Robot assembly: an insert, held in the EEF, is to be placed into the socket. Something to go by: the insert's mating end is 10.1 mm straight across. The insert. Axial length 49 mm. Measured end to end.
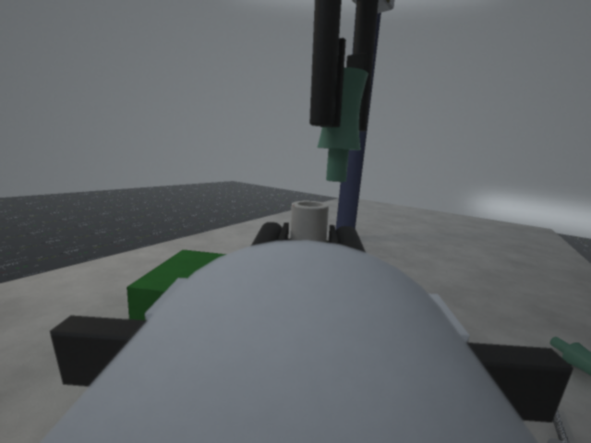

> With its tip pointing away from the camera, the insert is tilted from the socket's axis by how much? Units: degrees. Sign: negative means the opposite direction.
-1

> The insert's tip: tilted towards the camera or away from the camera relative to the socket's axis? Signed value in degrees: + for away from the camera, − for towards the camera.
-1

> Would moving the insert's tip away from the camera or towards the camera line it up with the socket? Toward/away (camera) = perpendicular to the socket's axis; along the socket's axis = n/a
towards
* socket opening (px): [310, 204]
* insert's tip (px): [335, 181]
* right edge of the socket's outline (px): [323, 204]
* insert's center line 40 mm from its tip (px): [342, 95]
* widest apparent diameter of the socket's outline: 25 px
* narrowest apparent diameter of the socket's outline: 5 px
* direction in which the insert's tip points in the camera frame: [-0.05, 0.97, 0.22]

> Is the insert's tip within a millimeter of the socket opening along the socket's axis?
no
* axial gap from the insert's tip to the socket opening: 9.0 mm
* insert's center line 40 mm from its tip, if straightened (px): [342, 95]
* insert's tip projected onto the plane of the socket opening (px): [334, 198]
